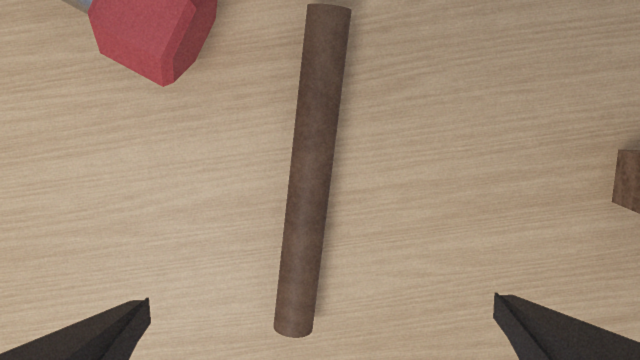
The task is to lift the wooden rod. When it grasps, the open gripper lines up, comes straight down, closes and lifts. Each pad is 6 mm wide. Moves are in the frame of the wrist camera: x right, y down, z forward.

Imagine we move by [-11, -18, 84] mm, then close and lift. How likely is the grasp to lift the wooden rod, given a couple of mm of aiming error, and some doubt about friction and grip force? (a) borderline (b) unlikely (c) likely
b

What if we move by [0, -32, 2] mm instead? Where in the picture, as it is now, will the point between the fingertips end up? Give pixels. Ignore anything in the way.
[321, 166]

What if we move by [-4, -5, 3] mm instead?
[302, 283]

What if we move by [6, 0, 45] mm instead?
[340, 271]

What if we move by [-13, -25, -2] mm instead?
[263, 195]
